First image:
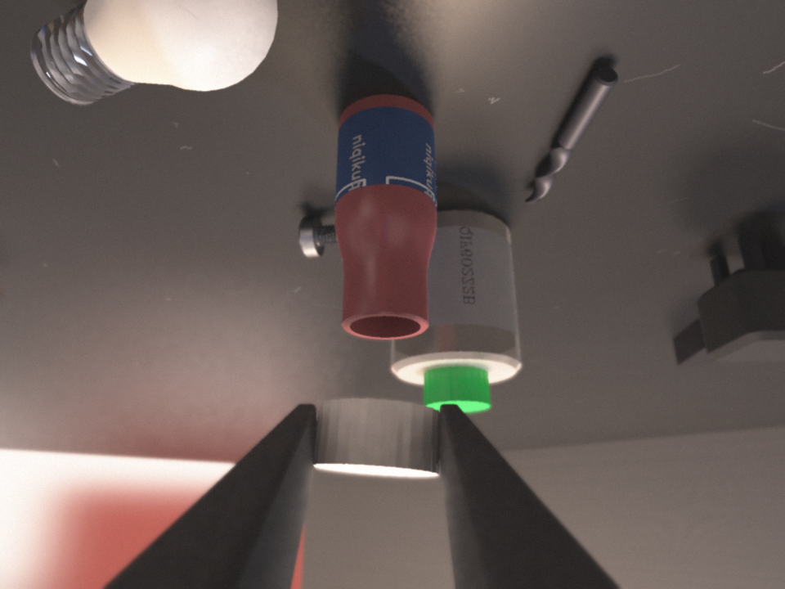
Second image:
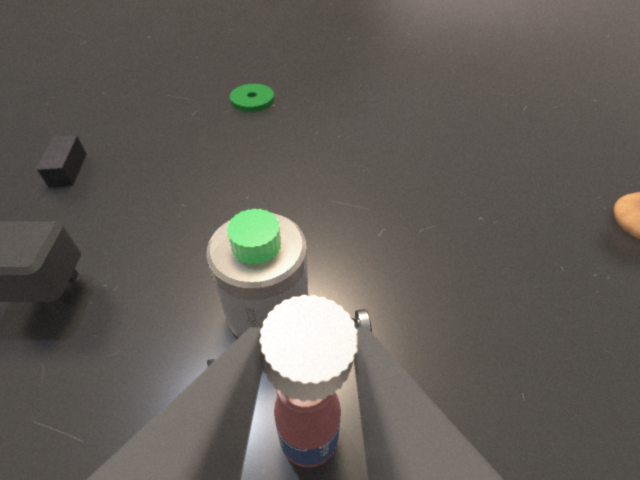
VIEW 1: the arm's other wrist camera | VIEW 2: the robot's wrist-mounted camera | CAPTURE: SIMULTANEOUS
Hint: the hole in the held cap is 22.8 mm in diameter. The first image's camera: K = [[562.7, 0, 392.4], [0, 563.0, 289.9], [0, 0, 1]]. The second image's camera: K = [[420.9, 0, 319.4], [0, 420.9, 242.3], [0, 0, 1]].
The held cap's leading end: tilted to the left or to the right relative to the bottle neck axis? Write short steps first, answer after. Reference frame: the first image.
Leading end at [380, 410]
10 mm back along its center line: [376, 454]
If it were straight, that would be at [379, 454]
The difference has a component of 2.9 px to the left
At about 4.37 px/mm, that's 2.9 / 4.37 = 0.7 mm
Its rear end leans asin(0.7 / 10) = 4° that way, so its leading end points to the right
=> Right
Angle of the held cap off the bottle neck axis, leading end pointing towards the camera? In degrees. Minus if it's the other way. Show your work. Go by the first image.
If it were straight, the held cap would be seen about 80° from end-on
It's seen about 81° from end-on
Its rear end leans 81 - 80 = 1° further from the camera, so its leading end points nearer to the camera
=> 1
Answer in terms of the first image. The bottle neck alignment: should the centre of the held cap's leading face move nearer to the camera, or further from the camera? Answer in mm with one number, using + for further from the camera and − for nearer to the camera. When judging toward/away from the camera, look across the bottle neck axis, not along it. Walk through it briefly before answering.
The first image: leading end at [380, 410], bottle neck at [385, 327]
The second image: leading end at [307, 356], bottle neck at [305, 381]
Let g be the gap along the axis, d the offset away from the first image's camera, and s the offset to the right in the first image
s ≈ -1.1 mm
In the first image it looks 19.4 mm out along the axis: 0.95 g + 0.31 d = 19.4
In the second image it looks 7.5 mm out along the axis: 0.39 g + 0.92 d + 0.09 s = 7.5
Solving: g = 20.6 mm, d = -0.5 mm
=> 0.5
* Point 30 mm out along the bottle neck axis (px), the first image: [384, 451]
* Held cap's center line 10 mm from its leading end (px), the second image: [308, 341]
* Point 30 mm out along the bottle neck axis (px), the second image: [303, 341]
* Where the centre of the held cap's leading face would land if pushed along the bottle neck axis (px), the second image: [308, 383]
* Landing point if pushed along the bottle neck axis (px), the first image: [380, 326]
